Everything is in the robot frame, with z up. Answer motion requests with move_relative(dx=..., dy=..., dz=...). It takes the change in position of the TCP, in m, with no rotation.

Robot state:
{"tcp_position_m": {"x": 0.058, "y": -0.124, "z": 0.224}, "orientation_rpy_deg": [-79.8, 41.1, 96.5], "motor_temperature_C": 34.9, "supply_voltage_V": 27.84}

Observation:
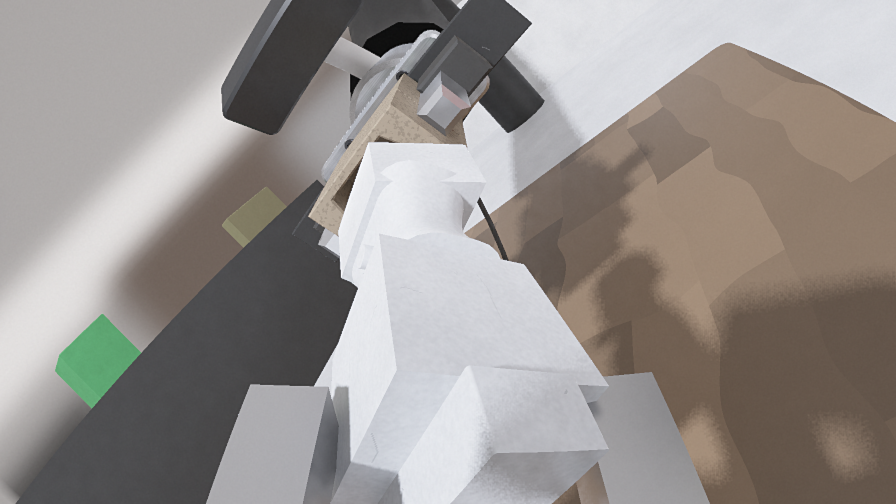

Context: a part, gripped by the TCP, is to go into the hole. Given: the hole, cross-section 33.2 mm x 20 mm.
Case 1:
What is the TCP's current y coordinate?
-0.124
